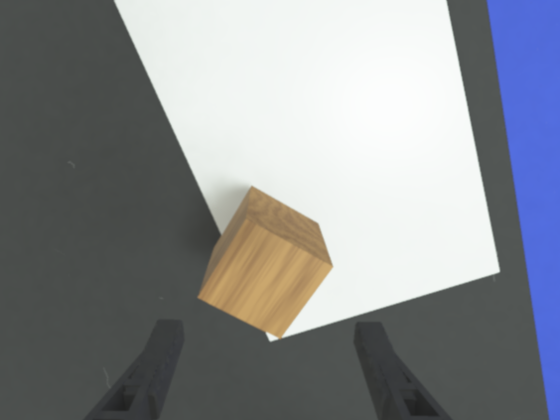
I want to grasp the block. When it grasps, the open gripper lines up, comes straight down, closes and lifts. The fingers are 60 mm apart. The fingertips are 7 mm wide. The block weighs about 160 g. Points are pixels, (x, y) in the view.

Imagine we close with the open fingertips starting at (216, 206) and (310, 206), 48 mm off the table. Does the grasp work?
No
